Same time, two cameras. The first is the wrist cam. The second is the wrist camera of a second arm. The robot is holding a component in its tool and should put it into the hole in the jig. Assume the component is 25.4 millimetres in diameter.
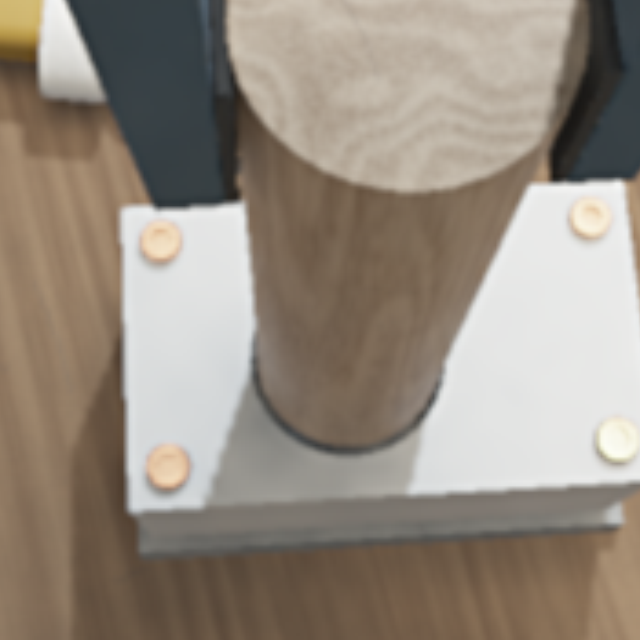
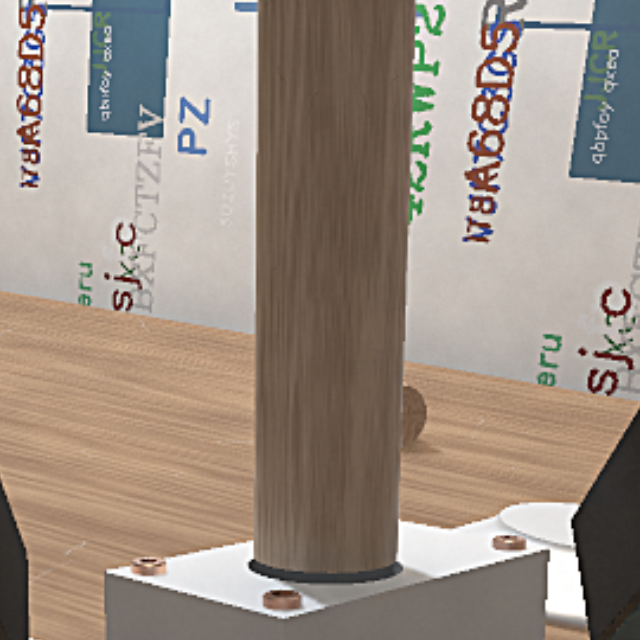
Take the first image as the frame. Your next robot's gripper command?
It's lined up and straight, so guide it straight in.
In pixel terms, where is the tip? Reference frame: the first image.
x=348, y=354
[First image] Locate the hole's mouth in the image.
x=348, y=357
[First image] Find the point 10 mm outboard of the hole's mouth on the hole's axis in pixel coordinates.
x=350, y=342
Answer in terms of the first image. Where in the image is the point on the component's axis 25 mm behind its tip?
x=355, y=315
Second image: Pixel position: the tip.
x=325, y=556
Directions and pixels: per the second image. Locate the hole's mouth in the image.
x=325, y=565
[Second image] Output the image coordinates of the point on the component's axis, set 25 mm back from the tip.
x=328, y=414
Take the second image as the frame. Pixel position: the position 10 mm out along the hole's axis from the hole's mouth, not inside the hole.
x=326, y=510
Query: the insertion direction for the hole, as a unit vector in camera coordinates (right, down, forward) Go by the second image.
[0.00, 0.97, 0.25]
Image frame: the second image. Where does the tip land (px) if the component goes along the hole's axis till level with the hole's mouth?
x=325, y=565
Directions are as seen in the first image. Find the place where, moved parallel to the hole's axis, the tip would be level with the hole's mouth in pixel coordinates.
x=348, y=357
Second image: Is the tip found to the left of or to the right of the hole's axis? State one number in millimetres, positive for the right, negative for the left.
0.0
